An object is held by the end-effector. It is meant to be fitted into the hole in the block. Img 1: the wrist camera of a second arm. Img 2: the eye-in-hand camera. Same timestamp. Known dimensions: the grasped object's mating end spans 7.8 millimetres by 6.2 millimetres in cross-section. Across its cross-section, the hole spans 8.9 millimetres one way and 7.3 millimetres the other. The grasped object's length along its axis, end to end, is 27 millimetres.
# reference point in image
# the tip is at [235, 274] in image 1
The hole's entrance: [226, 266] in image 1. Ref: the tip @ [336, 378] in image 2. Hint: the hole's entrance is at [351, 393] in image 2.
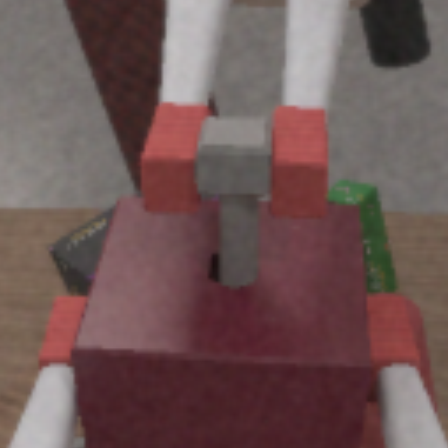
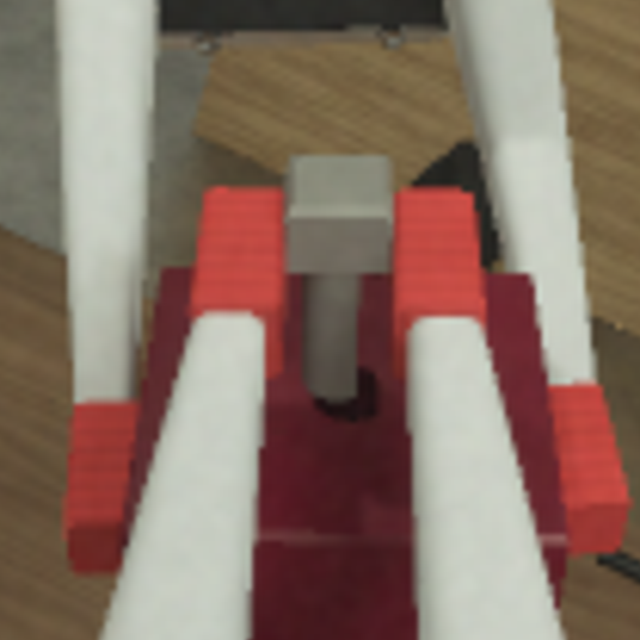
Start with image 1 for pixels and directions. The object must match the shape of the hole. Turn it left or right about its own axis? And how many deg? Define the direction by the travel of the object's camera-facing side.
Unclear from this view: probably between 11 deg left and 20 deg right. A closer look or another angle would help.

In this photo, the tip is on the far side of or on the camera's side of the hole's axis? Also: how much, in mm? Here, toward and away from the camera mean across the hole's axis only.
camera's side, 2.3 mm
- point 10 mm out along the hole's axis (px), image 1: [226, 218]
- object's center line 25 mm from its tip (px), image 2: [339, 197]
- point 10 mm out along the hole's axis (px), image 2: [352, 324]
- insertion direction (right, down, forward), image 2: [-0.01, 0.85, 0.53]
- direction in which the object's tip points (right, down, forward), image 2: [-0.01, 0.85, 0.53]
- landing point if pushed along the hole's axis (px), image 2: [336, 379]
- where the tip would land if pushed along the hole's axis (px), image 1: [235, 274]

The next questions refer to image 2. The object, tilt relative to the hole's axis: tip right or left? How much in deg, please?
0 deg
